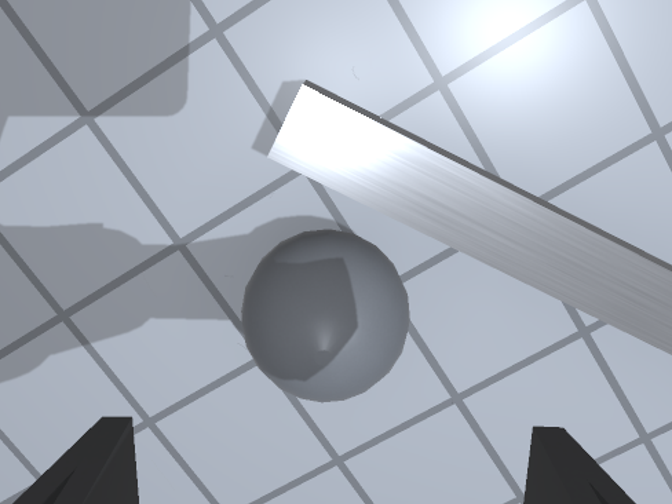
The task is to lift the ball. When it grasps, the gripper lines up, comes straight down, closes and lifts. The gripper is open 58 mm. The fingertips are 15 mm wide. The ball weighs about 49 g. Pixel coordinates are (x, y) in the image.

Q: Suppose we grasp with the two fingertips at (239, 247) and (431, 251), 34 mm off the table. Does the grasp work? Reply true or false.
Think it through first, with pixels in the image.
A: Way in: clear.
The fingers overlap it by 14 mm from their tips.
They meet a corner or a slope.
That's too steep for friction to hold.
Answer: false
